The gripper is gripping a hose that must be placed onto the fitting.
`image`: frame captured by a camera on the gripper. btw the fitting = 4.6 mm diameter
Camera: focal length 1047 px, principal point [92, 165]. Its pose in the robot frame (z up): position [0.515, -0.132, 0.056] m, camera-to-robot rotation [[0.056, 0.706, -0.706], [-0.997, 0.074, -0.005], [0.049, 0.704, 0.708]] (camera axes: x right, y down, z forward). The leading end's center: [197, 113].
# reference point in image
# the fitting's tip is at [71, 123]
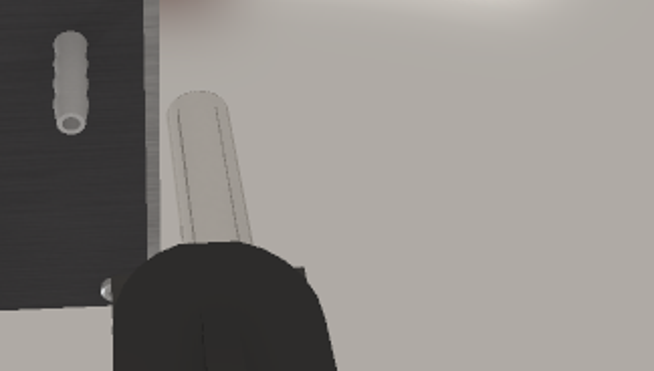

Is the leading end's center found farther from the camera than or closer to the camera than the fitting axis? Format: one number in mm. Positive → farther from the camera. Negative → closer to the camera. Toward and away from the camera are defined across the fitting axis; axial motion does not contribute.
0
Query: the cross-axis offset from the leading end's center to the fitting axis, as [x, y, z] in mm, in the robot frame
[-0.6, 15.7, 1.0]
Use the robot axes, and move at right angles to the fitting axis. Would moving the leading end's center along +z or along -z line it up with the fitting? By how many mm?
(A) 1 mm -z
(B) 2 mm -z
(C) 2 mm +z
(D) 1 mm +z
D
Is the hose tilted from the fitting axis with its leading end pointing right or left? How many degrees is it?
0°
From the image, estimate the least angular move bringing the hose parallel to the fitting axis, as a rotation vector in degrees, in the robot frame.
[0, -2, 0]
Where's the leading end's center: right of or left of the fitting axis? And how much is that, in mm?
Right, 16 mm
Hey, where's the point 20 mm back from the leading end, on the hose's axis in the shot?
[214, 230]
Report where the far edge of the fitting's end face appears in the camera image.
[72, 134]
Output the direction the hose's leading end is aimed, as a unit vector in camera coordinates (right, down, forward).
[-0.02, -0.68, 0.73]
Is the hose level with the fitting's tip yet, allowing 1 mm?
Yes
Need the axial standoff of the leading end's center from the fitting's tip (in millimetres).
0 mm
